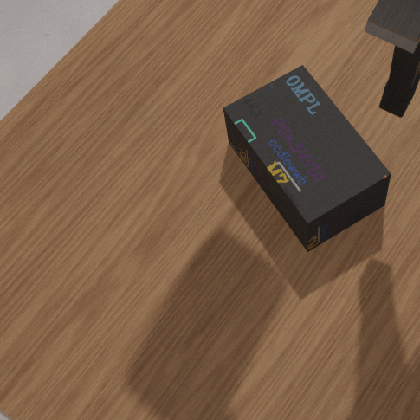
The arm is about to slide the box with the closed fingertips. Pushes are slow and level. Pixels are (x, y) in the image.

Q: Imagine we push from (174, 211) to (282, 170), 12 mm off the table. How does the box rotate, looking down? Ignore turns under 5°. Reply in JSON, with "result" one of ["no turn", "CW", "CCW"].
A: {"result": "no turn"}

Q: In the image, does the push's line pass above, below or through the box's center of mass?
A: Through it

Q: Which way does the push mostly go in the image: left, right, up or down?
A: right
